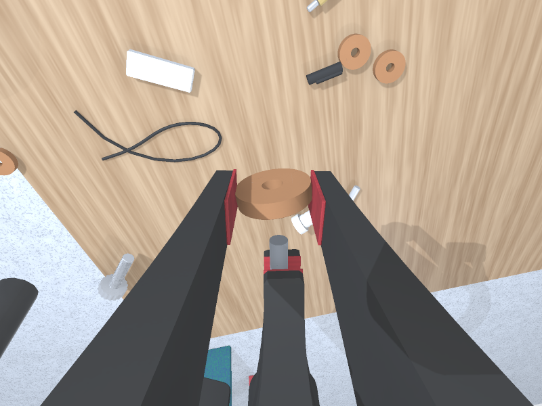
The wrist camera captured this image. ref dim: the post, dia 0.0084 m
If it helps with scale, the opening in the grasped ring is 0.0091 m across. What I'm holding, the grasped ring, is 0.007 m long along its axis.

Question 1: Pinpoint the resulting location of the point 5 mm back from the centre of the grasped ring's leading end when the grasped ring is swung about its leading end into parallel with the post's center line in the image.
[274, 189]
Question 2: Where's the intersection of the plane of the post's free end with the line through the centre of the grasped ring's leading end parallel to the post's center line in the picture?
[275, 235]
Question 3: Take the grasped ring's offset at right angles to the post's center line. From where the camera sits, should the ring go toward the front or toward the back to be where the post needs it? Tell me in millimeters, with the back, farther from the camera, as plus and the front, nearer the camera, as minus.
-4 mm
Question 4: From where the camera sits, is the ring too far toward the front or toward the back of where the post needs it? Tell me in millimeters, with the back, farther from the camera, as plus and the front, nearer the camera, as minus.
+4 mm
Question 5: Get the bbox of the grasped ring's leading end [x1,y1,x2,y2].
[238, 182, 312, 220]
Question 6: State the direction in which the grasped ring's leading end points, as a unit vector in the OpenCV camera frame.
[0.15, 0.86, 0.48]
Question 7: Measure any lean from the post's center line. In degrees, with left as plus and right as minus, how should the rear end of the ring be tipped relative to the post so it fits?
-7°
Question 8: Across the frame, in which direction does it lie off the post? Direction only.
left
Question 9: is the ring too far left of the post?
yes
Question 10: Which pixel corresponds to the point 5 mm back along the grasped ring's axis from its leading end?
[273, 189]
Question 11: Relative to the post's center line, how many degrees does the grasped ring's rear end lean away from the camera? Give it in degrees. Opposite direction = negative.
-2
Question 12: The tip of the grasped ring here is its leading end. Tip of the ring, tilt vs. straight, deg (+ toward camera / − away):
-2°
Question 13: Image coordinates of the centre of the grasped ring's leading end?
[274, 199]
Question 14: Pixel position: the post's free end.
[278, 240]
